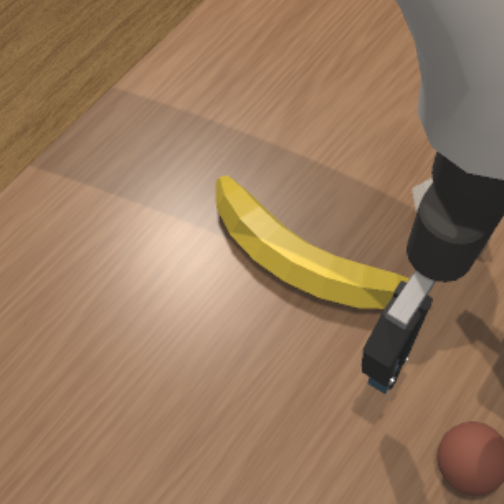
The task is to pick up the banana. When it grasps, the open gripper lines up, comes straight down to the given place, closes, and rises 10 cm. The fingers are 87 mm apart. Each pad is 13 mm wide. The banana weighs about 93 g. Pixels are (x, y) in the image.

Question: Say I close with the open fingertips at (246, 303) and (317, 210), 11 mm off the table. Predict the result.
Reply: It's held firmly, and lifts cleanly.
